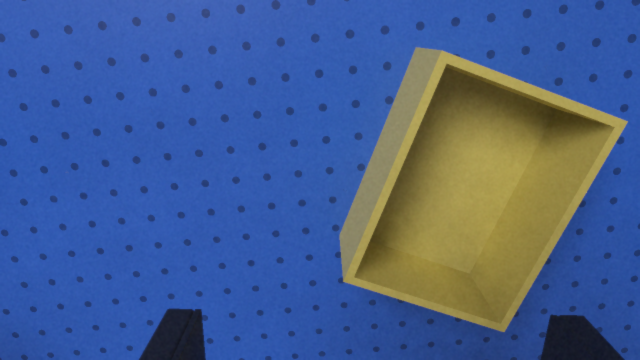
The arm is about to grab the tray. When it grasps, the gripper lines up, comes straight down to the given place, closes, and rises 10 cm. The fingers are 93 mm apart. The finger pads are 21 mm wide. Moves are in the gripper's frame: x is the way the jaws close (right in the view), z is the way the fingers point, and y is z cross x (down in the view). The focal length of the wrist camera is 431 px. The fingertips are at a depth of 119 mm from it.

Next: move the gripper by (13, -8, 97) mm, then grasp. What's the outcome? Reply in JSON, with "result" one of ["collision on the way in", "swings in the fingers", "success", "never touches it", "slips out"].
{"result": "success"}

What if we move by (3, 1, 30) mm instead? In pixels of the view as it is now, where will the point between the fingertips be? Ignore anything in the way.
(373, 288)

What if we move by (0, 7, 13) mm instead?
(367, 332)

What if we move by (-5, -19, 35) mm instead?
(349, 227)
